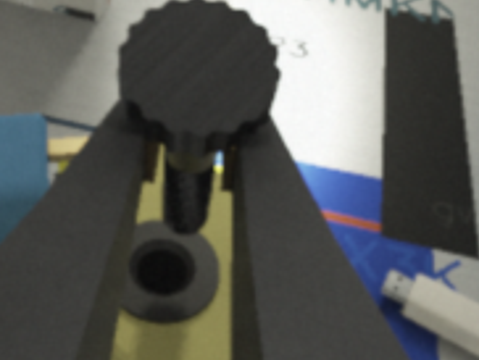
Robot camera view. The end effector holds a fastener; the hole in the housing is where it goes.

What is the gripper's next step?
Tilt the fastener's tail end 18° away from the camera, pivoting on its bottom. Move the fastener 3.9 mm left and 4.5 mm towards the camera. Then push it straight in.

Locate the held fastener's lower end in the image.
[184, 213]

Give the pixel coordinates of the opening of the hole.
[162, 266]

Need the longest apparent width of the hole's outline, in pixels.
52

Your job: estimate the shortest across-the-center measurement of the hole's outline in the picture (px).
45

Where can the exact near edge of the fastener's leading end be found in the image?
[183, 236]

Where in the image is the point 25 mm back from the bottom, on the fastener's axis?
[189, 163]

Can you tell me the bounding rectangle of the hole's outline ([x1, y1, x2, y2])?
[136, 244, 188, 289]

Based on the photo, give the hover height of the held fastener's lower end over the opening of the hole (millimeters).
12.5

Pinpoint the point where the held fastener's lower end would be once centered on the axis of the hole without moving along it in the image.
[164, 229]

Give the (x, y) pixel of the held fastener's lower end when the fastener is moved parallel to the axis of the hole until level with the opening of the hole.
[181, 250]
